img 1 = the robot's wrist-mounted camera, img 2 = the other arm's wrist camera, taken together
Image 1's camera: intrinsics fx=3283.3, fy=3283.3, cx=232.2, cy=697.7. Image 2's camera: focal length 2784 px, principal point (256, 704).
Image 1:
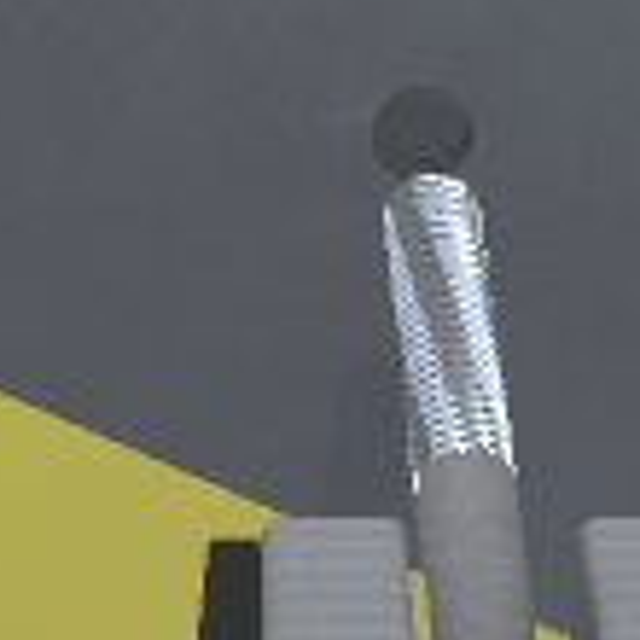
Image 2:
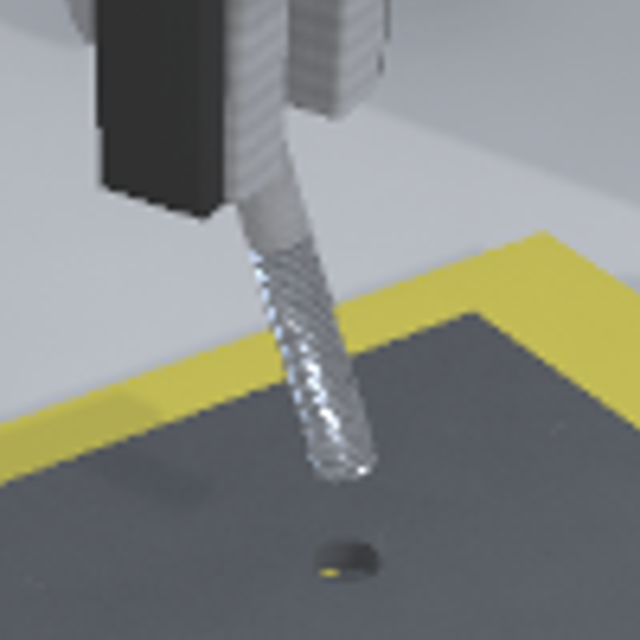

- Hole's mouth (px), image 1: (422, 133)
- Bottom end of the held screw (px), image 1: (431, 207)
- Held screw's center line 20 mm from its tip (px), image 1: (458, 436)
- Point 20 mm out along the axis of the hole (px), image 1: (438, 274)
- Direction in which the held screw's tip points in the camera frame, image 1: [-0.04, -0.77, 0.64]
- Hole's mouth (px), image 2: (346, 560)
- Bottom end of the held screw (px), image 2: (347, 466)
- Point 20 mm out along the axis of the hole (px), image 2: (348, 381)
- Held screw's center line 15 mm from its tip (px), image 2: (304, 323)
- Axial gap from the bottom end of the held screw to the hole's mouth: 10.8 mm
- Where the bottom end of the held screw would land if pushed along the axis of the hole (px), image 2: (346, 560)
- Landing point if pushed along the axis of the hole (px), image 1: (422, 134)

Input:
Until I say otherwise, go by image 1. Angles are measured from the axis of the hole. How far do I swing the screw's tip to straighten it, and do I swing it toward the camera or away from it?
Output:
16°, away from the camera

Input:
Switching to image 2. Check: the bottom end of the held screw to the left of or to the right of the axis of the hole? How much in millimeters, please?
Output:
0.0 mm
